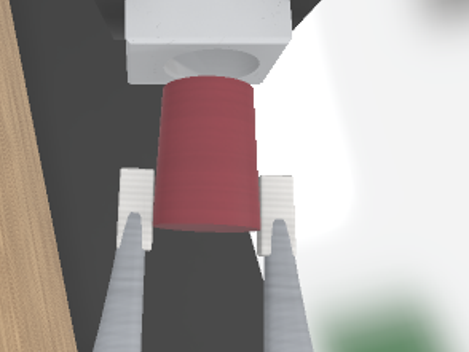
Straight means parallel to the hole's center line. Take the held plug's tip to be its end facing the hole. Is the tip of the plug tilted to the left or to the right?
The tip is tilted to the right.
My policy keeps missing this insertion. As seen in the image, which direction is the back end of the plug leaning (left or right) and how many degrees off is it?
Left, 3 degrees
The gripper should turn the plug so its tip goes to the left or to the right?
So the tip goes to the left.
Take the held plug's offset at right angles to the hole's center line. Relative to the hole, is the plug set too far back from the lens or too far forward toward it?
Too far forward toward the lens, 4.4 mm.
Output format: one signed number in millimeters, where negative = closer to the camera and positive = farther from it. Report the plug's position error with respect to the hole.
-4.4
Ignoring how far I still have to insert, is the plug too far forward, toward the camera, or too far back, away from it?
It's too far forward.
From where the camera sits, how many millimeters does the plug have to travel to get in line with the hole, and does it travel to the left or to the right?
1.4 mm, to the right
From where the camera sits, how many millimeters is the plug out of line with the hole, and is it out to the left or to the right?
1.4 mm, to the left
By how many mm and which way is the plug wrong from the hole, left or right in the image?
1.4 mm left
